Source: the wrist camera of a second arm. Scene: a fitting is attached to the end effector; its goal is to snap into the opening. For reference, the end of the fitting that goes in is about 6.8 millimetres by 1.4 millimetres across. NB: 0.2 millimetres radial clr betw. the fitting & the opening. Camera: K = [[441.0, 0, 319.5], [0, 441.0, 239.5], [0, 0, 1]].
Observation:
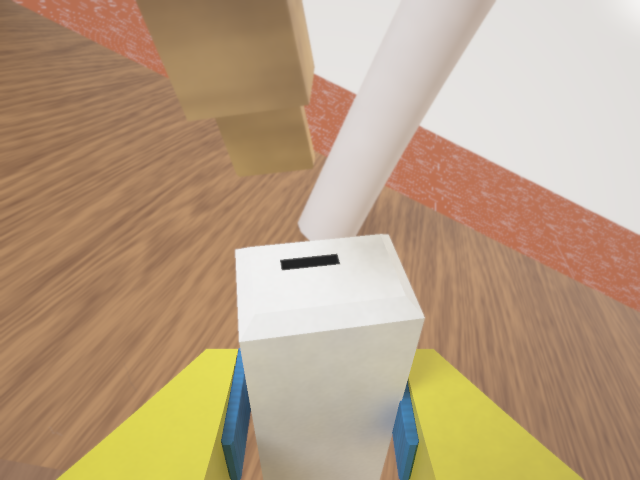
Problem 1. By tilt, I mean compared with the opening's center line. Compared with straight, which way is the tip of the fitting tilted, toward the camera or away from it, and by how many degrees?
Away from the camera, 3°
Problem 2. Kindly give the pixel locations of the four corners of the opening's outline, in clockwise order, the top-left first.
[280, 260], [336, 254], [339, 263], [282, 269]
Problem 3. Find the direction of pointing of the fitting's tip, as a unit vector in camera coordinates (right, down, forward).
[0.17, 0.70, 0.70]
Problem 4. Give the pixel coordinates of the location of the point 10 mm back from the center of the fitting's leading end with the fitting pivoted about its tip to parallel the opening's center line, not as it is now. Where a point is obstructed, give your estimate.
[269, 48]
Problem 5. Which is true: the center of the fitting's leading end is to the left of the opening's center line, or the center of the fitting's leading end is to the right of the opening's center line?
left
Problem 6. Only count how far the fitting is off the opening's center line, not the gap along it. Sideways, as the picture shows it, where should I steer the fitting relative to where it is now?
Further right
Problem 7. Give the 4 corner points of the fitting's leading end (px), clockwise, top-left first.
[240, 167], [315, 159], [314, 168], [237, 177]
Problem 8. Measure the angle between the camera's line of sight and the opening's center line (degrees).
45
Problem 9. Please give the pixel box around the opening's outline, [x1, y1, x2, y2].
[280, 254, 339, 269]
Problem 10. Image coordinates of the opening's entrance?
[310, 261]
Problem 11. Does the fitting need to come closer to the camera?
No.
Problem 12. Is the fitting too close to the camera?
Yes.
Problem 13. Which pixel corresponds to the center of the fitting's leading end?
[276, 168]
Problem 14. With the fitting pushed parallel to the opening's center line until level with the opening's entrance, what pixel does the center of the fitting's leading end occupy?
[284, 304]
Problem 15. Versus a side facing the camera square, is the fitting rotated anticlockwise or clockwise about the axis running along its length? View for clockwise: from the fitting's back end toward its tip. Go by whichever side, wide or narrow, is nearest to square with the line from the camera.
clockwise
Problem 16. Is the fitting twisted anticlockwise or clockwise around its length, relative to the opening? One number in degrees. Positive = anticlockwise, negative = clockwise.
-13
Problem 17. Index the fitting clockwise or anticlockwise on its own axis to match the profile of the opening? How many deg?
13 degrees anticlockwise
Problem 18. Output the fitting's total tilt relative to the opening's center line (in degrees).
12
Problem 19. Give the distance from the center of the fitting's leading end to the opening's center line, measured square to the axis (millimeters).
7
